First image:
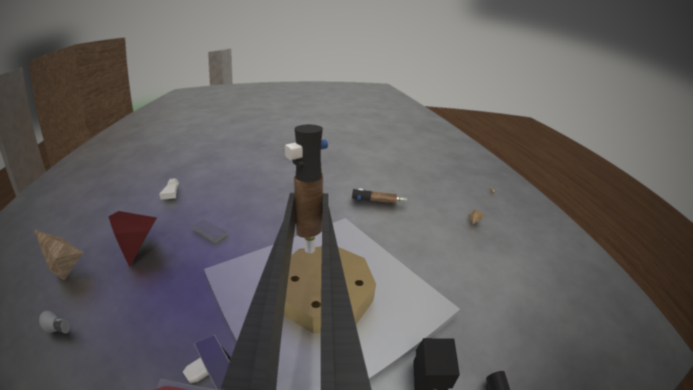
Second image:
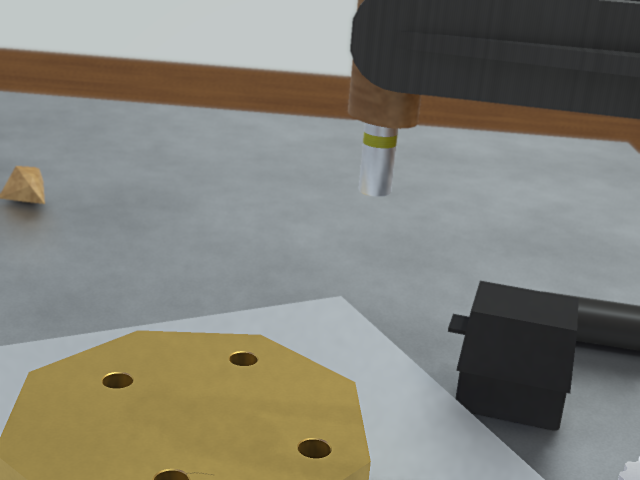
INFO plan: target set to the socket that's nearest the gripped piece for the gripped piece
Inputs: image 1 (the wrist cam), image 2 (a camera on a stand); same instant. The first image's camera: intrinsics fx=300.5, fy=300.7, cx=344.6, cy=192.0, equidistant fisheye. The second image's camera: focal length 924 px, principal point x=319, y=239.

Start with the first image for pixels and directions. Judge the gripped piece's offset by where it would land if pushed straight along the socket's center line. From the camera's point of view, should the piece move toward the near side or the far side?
Toward the far side.

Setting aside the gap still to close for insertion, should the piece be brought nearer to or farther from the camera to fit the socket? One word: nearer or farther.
farther

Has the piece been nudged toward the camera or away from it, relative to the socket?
Toward it

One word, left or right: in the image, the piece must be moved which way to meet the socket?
right

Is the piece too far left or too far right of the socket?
left
